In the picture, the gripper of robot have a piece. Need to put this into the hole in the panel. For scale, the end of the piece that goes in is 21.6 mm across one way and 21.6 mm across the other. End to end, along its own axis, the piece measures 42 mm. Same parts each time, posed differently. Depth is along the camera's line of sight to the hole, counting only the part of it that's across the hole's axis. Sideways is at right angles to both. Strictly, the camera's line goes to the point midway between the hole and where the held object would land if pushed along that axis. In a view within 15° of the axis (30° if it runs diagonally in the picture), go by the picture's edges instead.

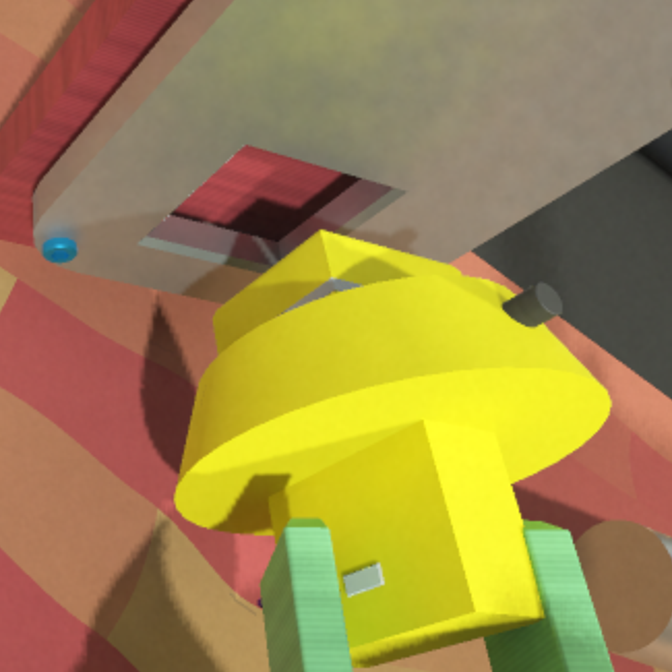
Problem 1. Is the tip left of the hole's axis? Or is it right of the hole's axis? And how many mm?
6.1 mm right

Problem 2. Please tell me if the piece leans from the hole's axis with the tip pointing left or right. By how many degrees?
2° left

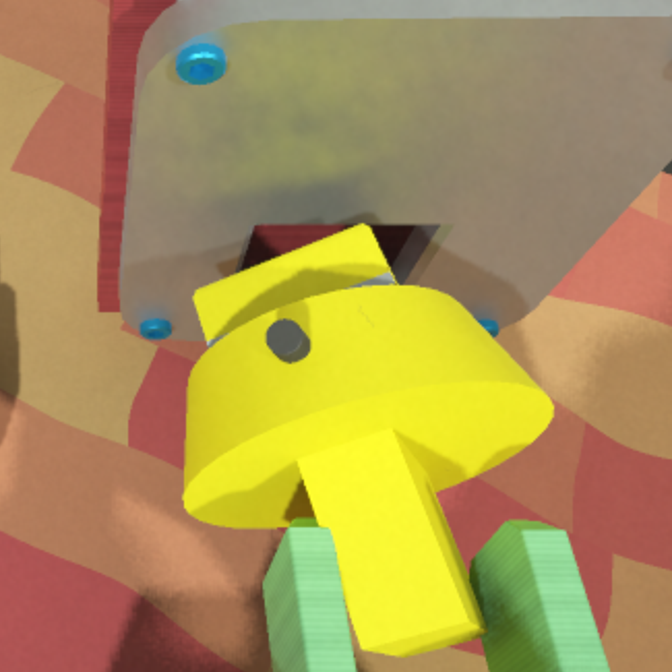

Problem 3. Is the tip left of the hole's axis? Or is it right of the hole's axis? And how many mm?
4.0 mm left

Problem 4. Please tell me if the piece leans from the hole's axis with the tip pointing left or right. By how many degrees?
12° left

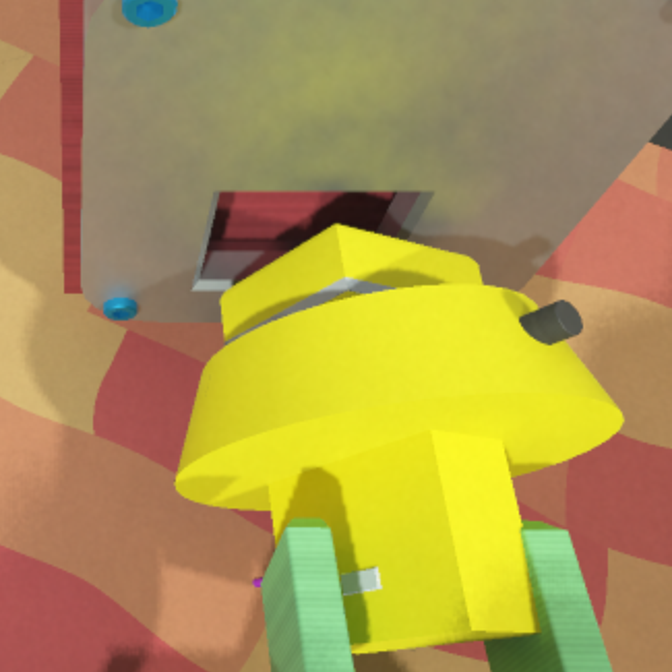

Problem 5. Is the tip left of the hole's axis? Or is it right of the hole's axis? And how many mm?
4.2 mm right

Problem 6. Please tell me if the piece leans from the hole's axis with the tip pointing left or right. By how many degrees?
1° left

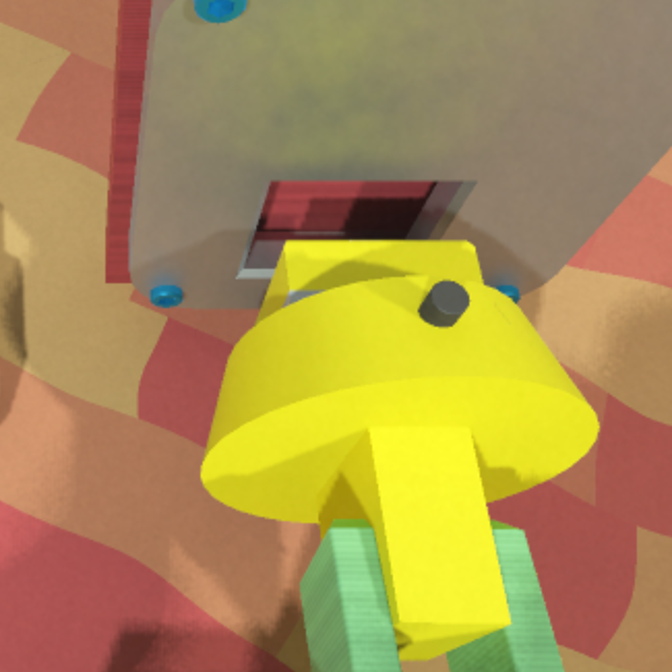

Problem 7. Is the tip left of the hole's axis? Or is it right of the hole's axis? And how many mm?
0.0 mm

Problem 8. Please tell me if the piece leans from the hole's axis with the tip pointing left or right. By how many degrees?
0°

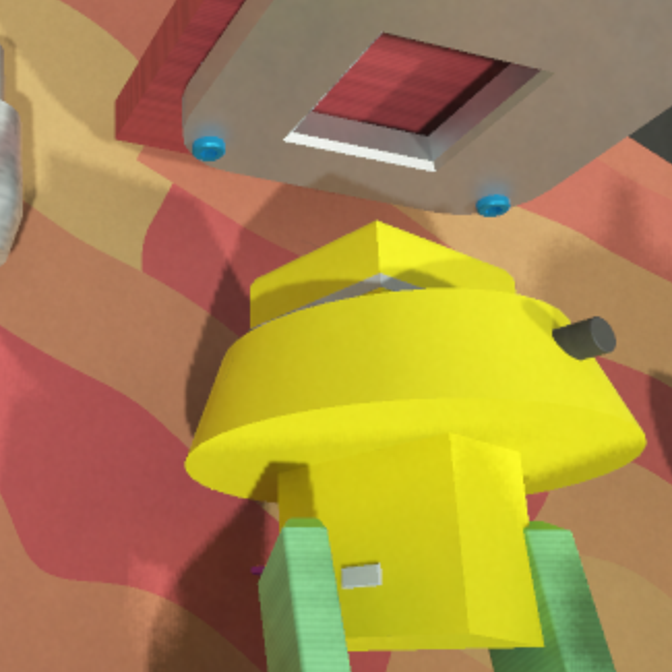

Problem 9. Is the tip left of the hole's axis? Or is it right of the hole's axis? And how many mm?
7.3 mm left

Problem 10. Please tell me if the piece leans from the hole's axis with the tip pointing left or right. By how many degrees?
4° right
